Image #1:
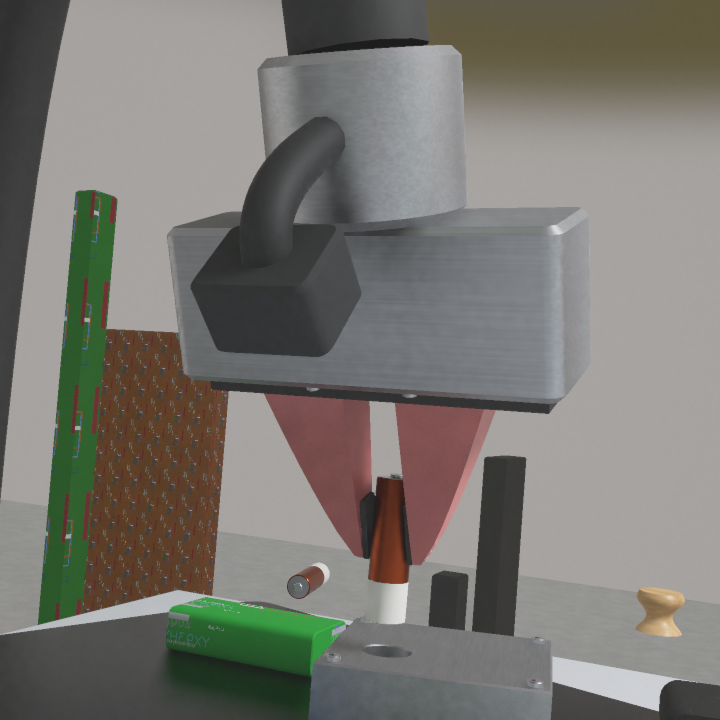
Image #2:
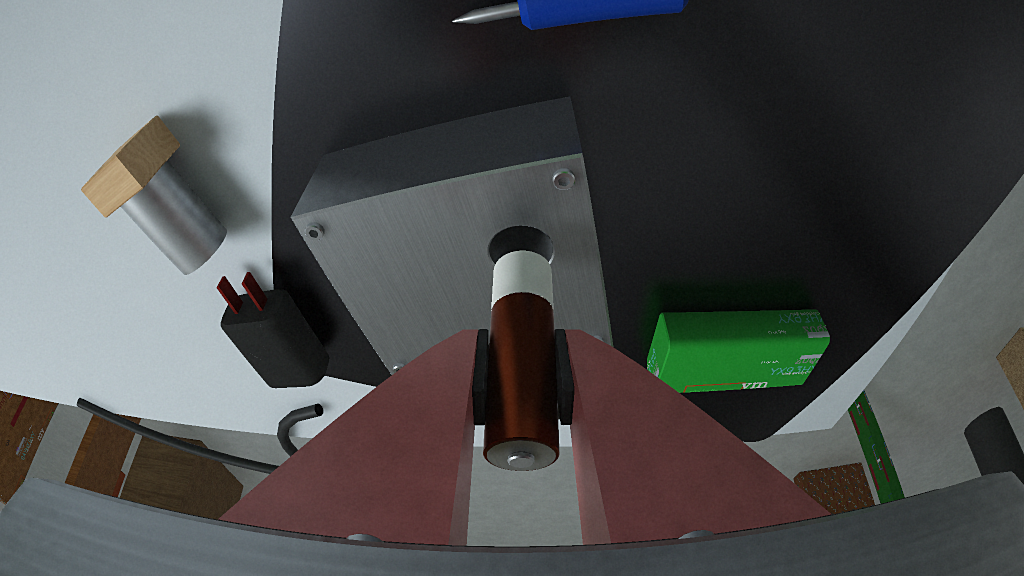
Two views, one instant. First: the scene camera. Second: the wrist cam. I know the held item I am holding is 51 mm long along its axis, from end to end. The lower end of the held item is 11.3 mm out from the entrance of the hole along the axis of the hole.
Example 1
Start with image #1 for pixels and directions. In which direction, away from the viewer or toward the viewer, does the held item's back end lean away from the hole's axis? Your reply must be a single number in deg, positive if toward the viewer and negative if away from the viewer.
0
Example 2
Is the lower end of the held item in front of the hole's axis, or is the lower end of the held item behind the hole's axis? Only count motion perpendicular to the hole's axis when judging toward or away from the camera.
In front
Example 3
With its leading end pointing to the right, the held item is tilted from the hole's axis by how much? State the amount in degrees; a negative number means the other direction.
-1
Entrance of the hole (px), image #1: [386, 650]
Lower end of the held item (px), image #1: [384, 620]
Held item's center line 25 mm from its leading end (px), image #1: [390, 548]
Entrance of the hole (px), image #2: [521, 251]
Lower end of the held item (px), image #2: [522, 271]
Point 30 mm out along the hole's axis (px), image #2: [521, 339]
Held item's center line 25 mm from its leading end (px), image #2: [522, 351]
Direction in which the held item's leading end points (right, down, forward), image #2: [0.02, -0.71, 0.70]
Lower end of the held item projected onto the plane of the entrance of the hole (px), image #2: [522, 241]
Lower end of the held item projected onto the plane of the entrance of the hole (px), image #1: [382, 652]
